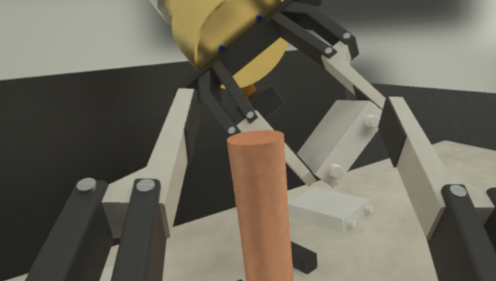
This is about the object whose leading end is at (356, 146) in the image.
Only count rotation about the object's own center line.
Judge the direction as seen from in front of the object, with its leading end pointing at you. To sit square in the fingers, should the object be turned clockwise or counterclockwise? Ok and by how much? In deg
Clockwise, 14°
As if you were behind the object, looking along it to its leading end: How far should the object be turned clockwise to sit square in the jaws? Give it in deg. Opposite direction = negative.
-14
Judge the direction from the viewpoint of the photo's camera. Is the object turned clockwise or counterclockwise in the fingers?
Counterclockwise
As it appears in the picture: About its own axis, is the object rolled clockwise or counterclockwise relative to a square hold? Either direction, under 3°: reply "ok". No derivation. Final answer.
Counterclockwise
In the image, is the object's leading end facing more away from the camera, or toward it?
Toward
